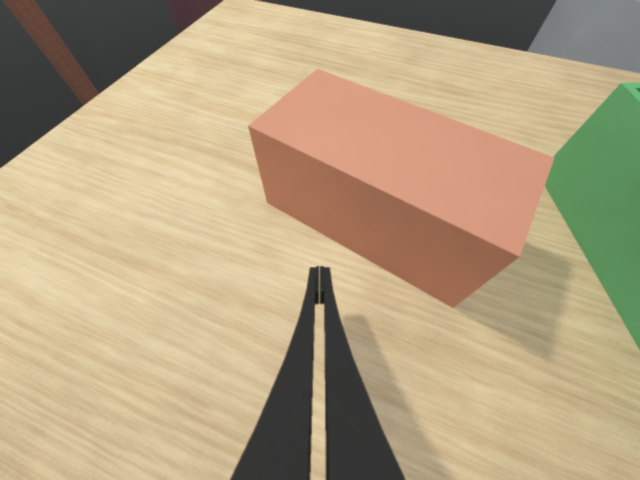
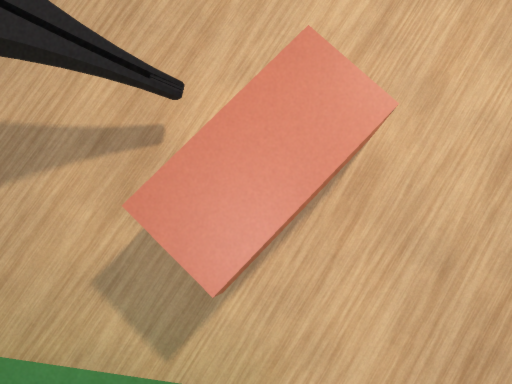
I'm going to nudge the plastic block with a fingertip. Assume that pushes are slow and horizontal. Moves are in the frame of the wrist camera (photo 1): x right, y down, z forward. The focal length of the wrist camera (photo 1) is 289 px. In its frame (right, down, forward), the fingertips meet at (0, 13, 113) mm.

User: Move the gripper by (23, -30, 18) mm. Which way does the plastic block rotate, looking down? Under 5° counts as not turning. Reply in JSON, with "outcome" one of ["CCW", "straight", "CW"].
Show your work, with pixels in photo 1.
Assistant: The push goes from (319, 272) to (371, 201).
In photo 1, it goes mostly up.
The center of mass is at (383, 184).
The push's line passes through the center of mass.
Pushing up, through the center of mass, slides it with almost no turn.
Answer: {"outcome": "straight"}
